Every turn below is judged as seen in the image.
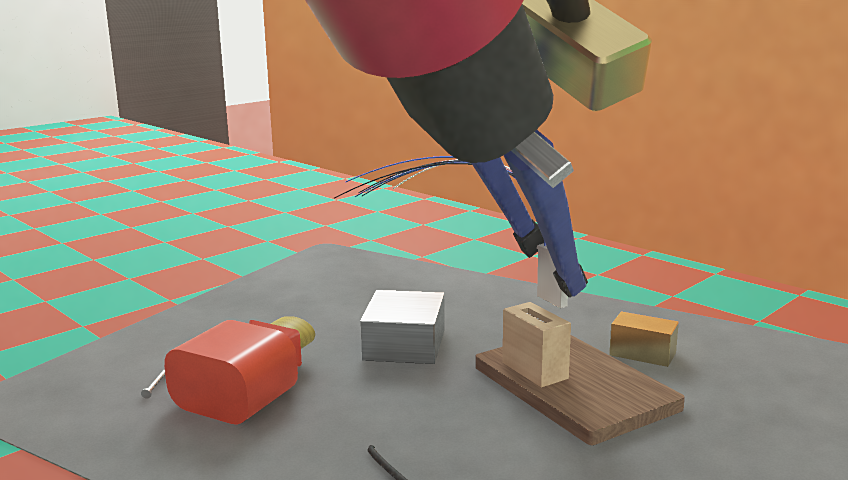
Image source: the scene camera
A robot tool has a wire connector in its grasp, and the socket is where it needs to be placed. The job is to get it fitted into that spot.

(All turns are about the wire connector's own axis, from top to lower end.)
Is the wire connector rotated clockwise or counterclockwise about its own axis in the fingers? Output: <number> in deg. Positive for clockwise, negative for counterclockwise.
6
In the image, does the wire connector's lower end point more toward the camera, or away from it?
away
